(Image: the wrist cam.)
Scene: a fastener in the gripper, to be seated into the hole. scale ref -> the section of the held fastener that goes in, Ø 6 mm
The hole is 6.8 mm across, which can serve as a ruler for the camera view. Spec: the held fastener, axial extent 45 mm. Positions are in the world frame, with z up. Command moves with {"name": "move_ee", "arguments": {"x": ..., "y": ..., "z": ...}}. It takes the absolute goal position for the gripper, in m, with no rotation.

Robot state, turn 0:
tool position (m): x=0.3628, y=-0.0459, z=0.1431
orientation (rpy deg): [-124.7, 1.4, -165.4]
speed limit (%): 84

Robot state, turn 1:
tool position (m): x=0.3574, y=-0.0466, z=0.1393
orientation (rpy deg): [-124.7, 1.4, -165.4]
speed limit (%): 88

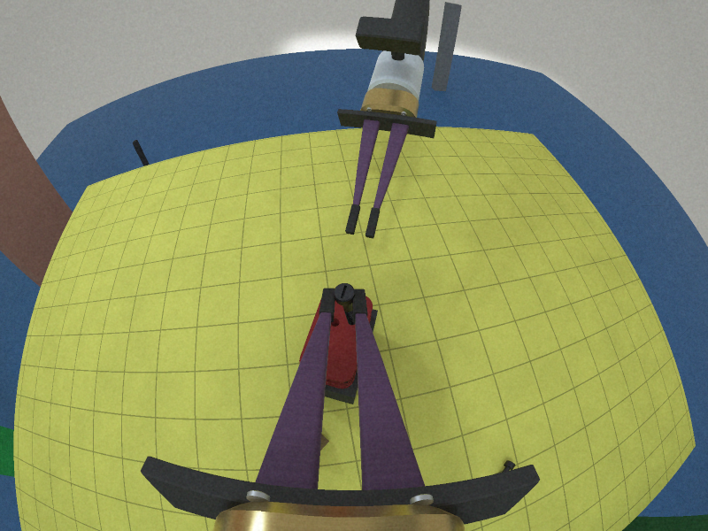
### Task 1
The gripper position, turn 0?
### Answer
x=0.3628, y=-0.0459, z=0.1431
